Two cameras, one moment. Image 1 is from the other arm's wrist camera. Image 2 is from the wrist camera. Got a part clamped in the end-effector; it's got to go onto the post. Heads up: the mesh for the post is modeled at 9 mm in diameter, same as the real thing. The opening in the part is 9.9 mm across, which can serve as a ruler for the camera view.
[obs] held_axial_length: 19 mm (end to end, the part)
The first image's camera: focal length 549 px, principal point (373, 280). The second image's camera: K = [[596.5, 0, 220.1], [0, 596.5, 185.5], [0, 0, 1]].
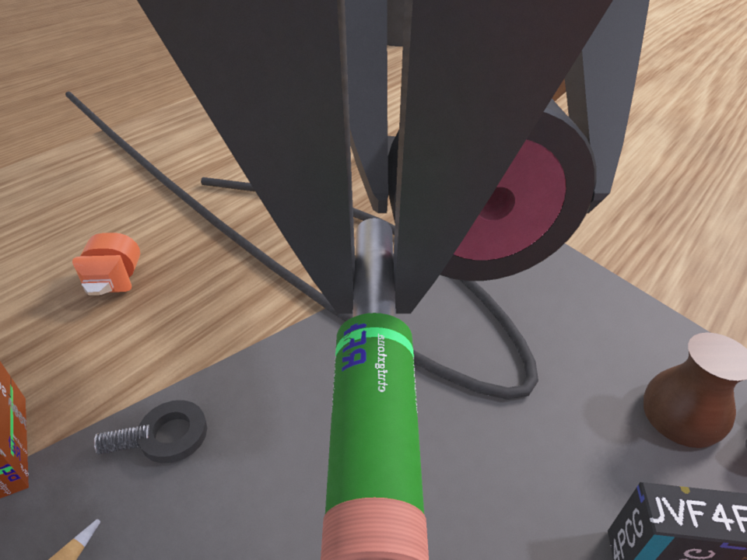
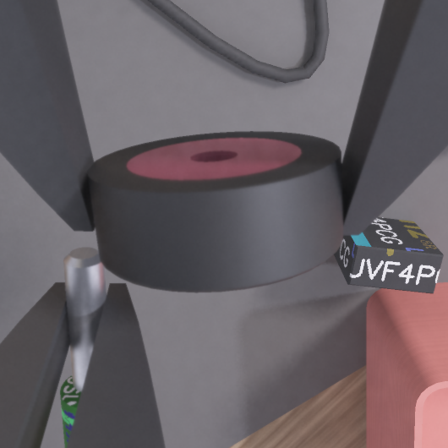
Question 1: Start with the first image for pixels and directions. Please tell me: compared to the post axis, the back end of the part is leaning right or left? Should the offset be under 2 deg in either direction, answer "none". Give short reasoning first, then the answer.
Leading end at (495, 204)
10 mm back along its center line: (485, 184)
If it were straight, that would be at (489, 182)
The difference has a component of 4.0 px left
At about 3.86 px/mm, that's 4.0 / 3.86 = 1.0 mm
Its back end leans asin(1.0 / 10) = 6° that way, so its leading end points right
=> left
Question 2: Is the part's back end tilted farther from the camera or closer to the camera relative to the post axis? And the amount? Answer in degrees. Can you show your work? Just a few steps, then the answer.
Leading end at (495, 204)
10 mm back along its center line: (485, 184)
If it were straight, that would be at (489, 182)
The difference has a component of 1.2 px farther from the camera
At about 3.17 px/mm, that's 1.2 / 3.17 = 0.4 mm
Its back end leans asin(0.4 / 10) = 2° that way, so its leading end points closer to the camera
=> farther, 2 deg
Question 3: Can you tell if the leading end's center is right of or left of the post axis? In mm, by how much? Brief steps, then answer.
Leading end at (495, 204), post at (374, 229)
Gap along the axis ≈ 5.3 mm
Pushed straight on, it lands at (499, 216)
Its miss has a component of 125.6 px right
Scale that way ≈ 4.09 px/mm
Offset = 125.6 / 4.09 = 30.7 mm
=> right, 30.7 mm
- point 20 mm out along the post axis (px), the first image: (374, 185)
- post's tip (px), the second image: (83, 252)
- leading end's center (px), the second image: (220, 240)
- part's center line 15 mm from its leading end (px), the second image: (215, 172)
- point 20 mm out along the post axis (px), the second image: (78, 167)
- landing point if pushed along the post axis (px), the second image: (220, 262)
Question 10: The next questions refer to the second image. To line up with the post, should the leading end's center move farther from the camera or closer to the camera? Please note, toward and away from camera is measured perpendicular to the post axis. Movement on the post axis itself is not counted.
farther
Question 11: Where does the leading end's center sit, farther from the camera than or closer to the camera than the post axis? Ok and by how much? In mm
closer, 7.4 mm
